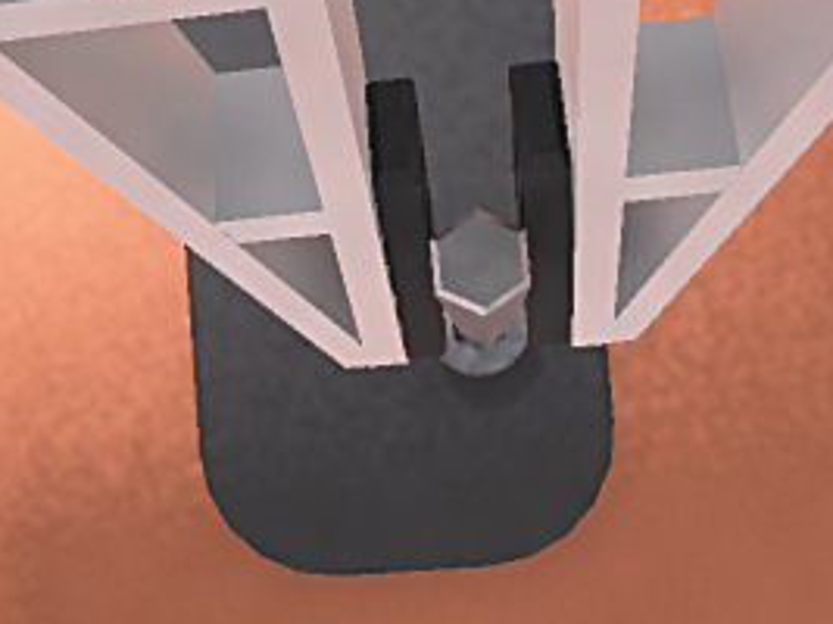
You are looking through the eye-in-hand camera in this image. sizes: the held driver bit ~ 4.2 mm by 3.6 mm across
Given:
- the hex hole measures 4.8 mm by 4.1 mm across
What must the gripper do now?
Swing the held driver bit's upper end 3° toward the top of the picture, pivoting on its lower end. Shift the held driver bit 0.5 mm to the left and 0.7 mm toward the top of the picture. Then push it straight in.
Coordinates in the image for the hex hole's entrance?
(478, 322)
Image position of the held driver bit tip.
(484, 316)
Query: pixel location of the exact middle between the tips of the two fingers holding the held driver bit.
(484, 306)
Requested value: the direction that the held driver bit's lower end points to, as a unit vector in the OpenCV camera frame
[0.14, 0.03, 0.99]
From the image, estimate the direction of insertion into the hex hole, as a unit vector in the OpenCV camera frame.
[0.15, 0.08, 0.99]
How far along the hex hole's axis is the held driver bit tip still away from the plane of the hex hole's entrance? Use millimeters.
Can't tell exactly when looking along the axis: probably 4 to 19 mm. A look from the side would help.
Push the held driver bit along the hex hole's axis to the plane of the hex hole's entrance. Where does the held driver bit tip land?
(485, 332)
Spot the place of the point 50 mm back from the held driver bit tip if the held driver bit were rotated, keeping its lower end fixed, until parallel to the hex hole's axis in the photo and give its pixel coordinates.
(473, 215)
